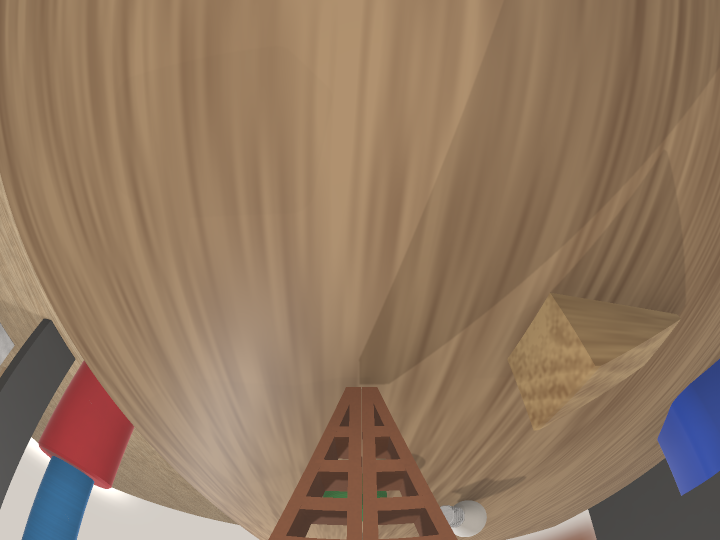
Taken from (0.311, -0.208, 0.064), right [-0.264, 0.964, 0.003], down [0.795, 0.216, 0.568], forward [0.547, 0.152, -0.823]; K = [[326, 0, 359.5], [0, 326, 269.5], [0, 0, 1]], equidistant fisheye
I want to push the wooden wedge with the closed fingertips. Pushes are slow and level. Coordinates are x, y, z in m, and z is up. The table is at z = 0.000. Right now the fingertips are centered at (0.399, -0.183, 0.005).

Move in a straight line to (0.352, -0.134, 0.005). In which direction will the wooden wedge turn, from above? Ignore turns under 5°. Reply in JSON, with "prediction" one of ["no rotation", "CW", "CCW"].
{"prediction": "CW"}
